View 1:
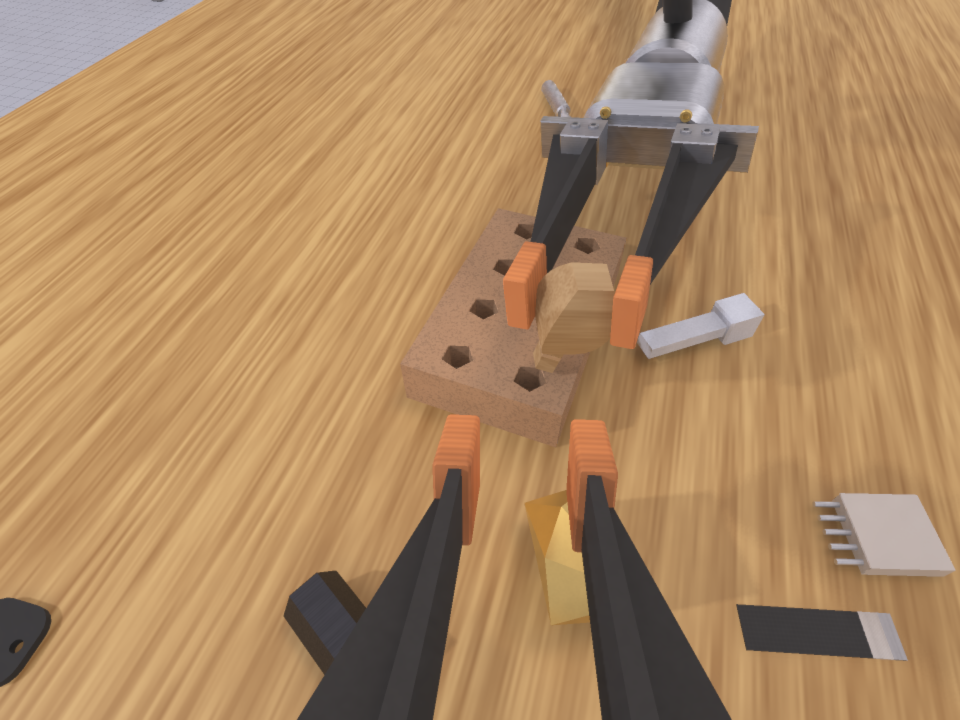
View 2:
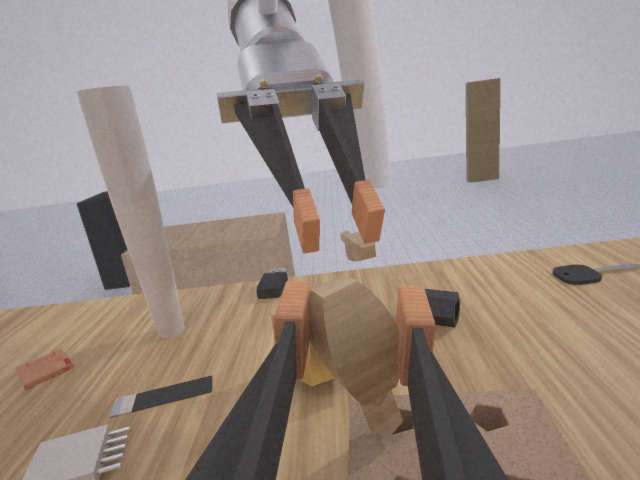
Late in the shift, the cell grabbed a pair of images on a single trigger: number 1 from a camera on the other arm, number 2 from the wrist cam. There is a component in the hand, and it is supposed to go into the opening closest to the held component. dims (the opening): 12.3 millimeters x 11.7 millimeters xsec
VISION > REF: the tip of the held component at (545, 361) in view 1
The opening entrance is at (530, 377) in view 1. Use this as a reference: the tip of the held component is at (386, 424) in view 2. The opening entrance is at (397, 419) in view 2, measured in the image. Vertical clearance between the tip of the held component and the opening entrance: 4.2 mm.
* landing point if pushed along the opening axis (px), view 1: (544, 368)
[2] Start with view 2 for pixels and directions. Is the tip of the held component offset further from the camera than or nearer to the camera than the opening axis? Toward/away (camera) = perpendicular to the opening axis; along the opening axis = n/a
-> nearer
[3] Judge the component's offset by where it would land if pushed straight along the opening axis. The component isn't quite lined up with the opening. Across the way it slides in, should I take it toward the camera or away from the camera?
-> away
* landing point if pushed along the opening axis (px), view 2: (387, 434)
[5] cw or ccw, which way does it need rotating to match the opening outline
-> cw
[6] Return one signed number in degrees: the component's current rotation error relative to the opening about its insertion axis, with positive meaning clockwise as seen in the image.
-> -28.3
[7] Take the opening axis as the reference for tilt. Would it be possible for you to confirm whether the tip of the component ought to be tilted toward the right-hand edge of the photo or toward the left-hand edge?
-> It ought to be tilted toward the left-hand edge.
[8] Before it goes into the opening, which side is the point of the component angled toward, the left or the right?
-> It's angled toward the right.
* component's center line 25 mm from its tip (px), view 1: (565, 324)
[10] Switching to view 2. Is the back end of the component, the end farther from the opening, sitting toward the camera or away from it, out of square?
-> Away from it
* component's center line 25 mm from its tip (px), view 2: (361, 359)
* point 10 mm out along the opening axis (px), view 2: (395, 395)
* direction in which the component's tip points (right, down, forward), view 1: [-0.18, 0.50, 0.85]
